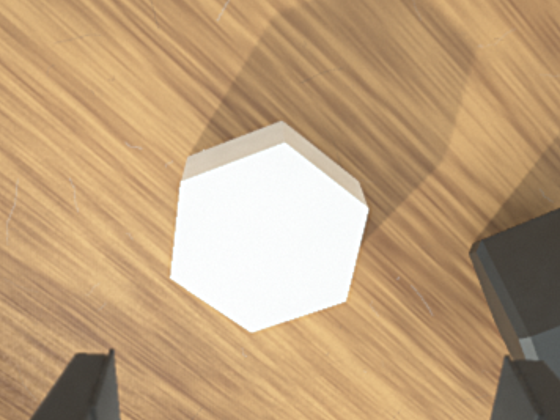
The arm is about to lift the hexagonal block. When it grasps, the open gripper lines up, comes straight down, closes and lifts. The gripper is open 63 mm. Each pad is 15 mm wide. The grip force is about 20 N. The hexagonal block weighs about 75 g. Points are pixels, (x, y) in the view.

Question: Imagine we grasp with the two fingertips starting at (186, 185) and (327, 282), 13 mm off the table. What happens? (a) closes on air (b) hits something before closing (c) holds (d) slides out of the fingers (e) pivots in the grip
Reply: b
